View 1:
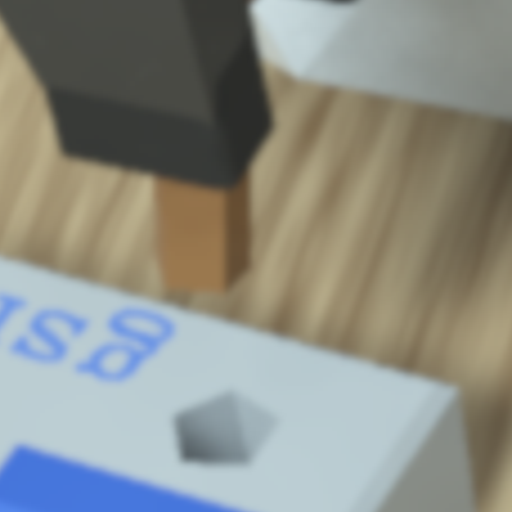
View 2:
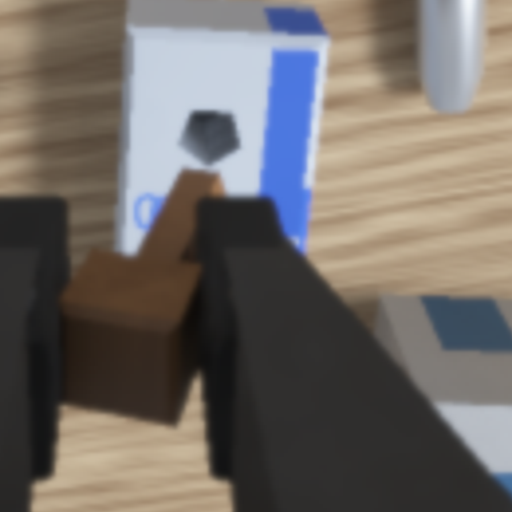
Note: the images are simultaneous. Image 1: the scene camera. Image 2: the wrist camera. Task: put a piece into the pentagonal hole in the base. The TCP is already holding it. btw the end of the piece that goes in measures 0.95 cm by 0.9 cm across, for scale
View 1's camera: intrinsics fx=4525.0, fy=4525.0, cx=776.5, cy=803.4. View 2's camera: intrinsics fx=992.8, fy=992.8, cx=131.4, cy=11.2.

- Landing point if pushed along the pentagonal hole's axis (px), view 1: [228, 411]
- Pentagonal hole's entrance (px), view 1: [223, 430]
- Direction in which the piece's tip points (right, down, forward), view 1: [-0.06, 0.80, 0.59]
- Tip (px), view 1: [201, 270]
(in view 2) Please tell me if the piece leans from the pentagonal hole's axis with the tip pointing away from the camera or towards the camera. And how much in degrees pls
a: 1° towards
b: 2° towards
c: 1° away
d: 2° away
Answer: d
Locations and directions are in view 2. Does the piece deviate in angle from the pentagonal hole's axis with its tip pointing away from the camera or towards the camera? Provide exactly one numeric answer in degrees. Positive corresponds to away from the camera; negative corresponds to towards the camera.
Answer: 2
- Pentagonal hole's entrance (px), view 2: [210, 136]
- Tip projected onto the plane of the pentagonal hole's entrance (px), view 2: [195, 139]
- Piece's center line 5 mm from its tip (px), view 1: [200, 225]
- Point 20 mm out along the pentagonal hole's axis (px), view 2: [217, 192]
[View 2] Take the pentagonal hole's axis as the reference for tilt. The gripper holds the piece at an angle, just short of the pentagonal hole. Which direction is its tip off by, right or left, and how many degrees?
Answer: Right, 15 degrees
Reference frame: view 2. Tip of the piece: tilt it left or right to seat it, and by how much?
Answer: Left by 15°
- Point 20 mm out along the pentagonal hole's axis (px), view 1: [194, 284]
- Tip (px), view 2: [200, 193]
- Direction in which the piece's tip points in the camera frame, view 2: [0.28, -0.28, 0.92]
